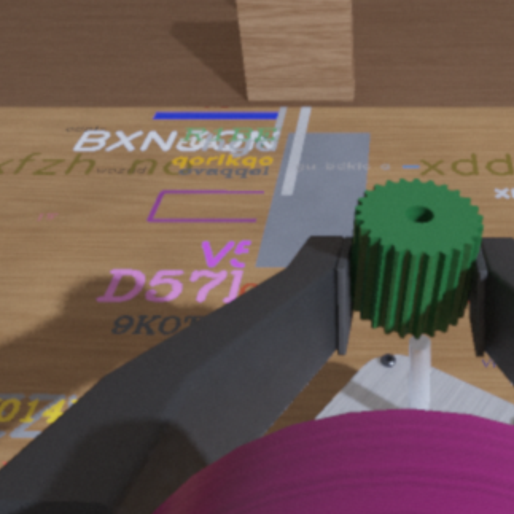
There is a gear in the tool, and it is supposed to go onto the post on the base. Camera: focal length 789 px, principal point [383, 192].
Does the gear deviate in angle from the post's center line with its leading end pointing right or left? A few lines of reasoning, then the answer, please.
Leading end at [407, 295]
20 mm back along its center line: [418, 224]
If it were straight, that would be at [407, 223]
The difference has a component of 10.5 px right
At about 4.77 px/mm, that's 10.5 / 4.77 = 2.2 mm
Its back end leans asin(2.2 / 20) = 6° that way, so its leading end points left
Answer: left
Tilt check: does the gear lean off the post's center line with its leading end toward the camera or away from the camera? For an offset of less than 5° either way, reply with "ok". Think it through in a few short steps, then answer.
Leading end at [407, 295]
20 mm back along its center line: [418, 224]
If it were straight, that would be at [407, 223]
The difference has a component of 1.0 px toward the camera
At about 2.8 px/mm, that's 1.0 / 2.8 = 0.4 mm
Its back end leans asin(0.4 / 20) = 1° that way, so its leading end points away from the camera
Answer: ok
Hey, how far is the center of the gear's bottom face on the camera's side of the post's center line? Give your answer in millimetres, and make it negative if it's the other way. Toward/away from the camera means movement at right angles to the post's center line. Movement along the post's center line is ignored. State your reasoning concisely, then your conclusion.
Leading end at [407, 295], post at [419, 342]
Gap along the axis ≈ 21.4 mm
Pushed straight on, it lands at [406, 363]
Its miss has a component of 21.4 px toward the camera
Scale that way ≈ 2.98 px/mm
Offset = 21.4 / 2.98 = 7.2 mm
Answer: 7.2
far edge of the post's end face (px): [419, 334]
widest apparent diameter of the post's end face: 22 px
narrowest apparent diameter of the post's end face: 16 px
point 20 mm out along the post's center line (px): [420, 279]
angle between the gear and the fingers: 69°
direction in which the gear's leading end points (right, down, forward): [-0.10, 0.82, 0.57]
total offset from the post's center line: 7.8 mm
